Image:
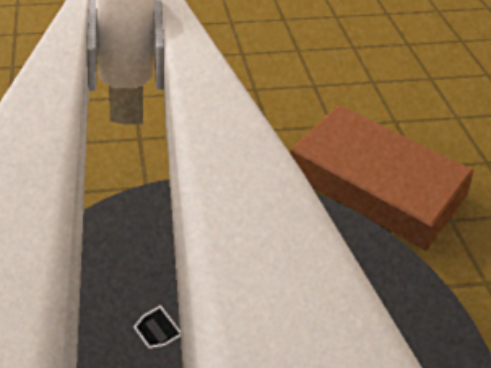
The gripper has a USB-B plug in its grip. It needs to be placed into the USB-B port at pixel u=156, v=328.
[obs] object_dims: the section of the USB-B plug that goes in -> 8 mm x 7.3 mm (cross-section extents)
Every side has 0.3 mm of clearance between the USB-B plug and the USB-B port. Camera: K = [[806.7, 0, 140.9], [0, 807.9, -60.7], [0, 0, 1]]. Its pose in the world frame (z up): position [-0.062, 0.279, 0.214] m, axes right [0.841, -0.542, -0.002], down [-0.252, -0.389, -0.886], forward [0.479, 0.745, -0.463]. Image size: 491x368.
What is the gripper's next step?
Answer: Turn the USB-B plug 31° counterclockwise, as seen from its top. Move the USB-B plug 6.8 mm right and 12.8 mm closer to the camera. Then push it straight in.
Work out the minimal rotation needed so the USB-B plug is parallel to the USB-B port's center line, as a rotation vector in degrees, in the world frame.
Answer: [0, 0, 0]
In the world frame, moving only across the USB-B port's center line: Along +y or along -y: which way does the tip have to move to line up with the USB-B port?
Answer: -y
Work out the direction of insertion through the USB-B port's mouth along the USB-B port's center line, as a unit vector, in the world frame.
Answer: [0.00, 0.00, -1.00]
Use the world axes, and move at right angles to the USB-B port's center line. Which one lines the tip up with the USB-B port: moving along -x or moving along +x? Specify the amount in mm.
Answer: 1.2 mm -x
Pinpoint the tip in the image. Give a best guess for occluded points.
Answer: [126, 113]
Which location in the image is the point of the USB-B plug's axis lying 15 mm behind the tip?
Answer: [125, 58]
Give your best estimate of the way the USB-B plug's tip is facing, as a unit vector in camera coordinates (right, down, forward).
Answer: [0.00, 0.89, 0.46]
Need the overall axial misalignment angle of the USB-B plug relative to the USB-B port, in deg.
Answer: 0
